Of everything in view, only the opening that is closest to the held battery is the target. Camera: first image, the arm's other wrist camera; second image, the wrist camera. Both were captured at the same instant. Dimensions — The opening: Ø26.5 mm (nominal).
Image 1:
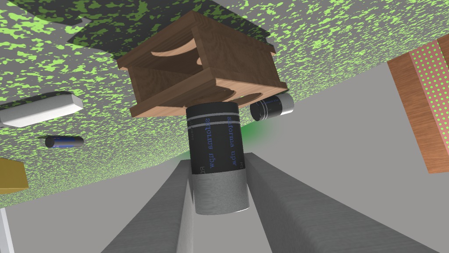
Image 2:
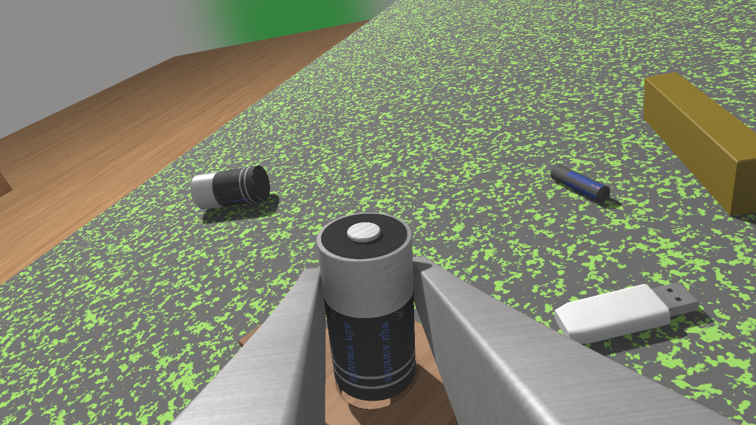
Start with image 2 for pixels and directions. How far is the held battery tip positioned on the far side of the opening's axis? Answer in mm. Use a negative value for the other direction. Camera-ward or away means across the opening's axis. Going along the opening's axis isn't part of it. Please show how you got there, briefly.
Image 2: tip at (374, 368), opening at (376, 372)
Image 1: tip at (211, 106), opening at (209, 100)
Let g be the gap along the axis, d the offset away from image 2's camera, and s the offset to the right in image 2
s ≈ -0.3 mm
In image 2 it looks 1.2 mm out along the axis: 0.69 g + 0.73 d = 1.2
In image 1 it looks 3.3 mm out along the axis: 0.98 g + 0.2 d + 0.02 s = 3.3
Solving: g = 3.8 mm, d = -1.9 mm
Answer: -1.9
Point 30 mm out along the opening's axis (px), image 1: (227, 157)
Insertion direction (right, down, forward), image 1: [-0.29, -0.95, 0.11]
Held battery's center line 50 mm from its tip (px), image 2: (364, 234)
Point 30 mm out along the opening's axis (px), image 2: (352, 303)
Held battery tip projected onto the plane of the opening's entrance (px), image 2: (377, 376)
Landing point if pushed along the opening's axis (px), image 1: (209, 99)
